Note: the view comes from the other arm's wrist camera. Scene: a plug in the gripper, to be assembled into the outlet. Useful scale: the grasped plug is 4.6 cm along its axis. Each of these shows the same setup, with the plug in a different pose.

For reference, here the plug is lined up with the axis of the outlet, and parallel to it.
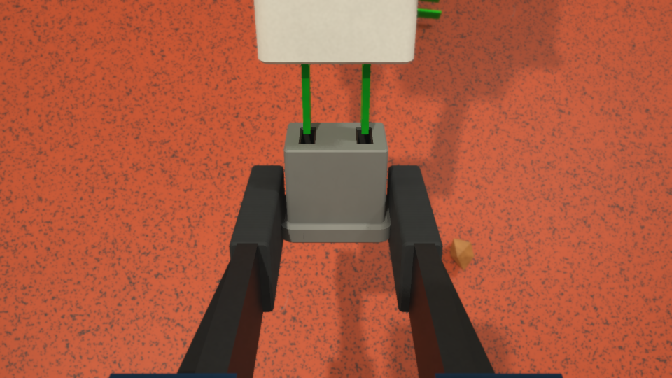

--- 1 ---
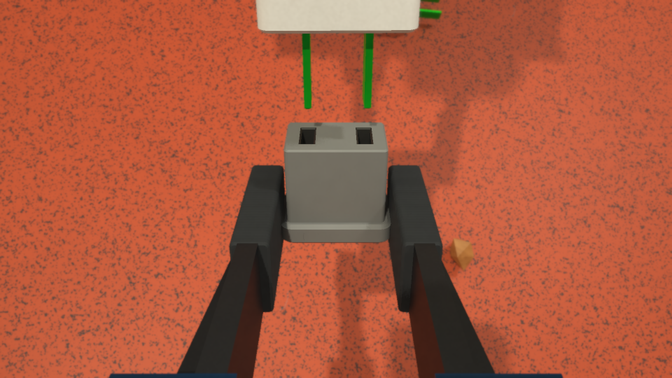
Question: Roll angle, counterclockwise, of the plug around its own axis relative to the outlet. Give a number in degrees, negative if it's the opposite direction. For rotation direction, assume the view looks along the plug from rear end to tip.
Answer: +1

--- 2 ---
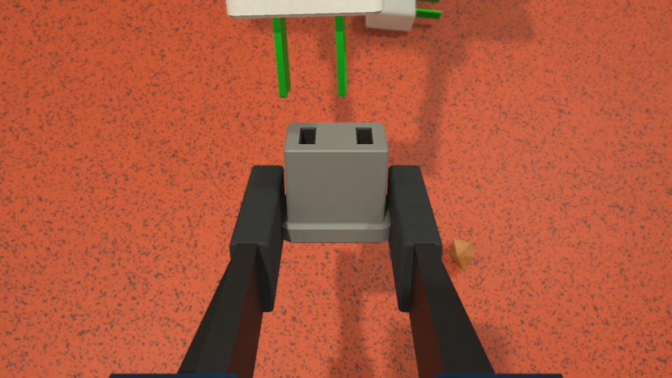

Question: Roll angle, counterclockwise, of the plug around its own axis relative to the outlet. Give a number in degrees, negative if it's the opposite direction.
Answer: -5

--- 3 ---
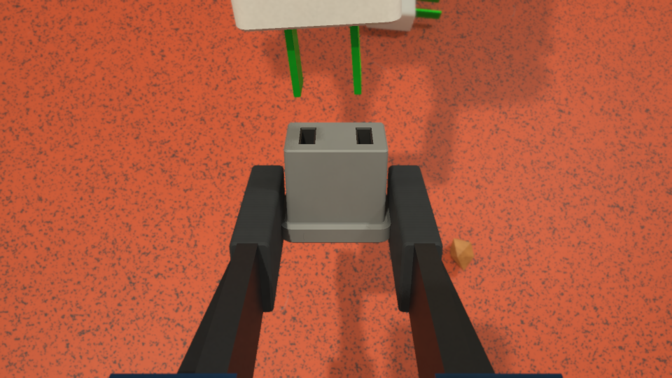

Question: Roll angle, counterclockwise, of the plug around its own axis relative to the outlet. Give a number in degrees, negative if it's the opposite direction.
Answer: -3

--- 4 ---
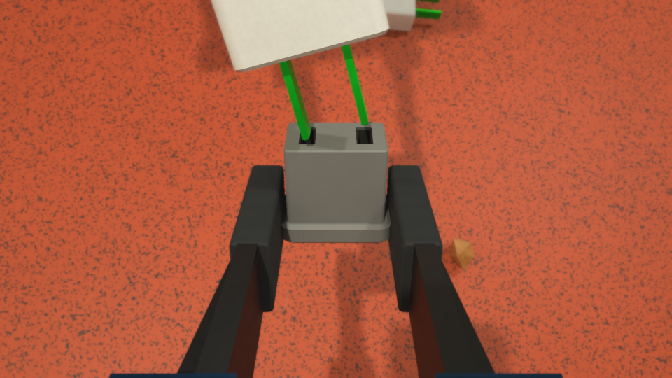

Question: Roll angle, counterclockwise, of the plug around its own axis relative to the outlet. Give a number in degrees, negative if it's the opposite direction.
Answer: 0

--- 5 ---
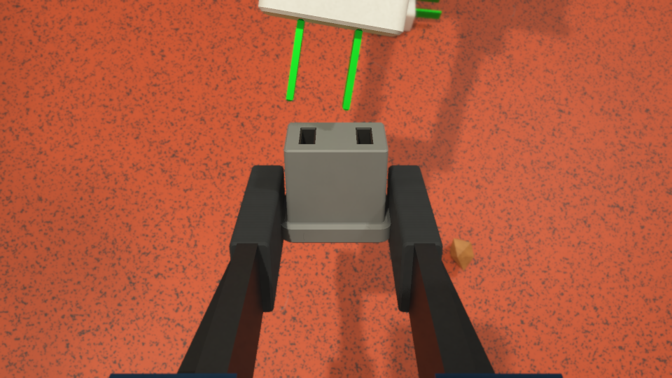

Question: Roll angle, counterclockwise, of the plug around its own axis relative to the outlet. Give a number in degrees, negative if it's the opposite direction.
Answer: 0
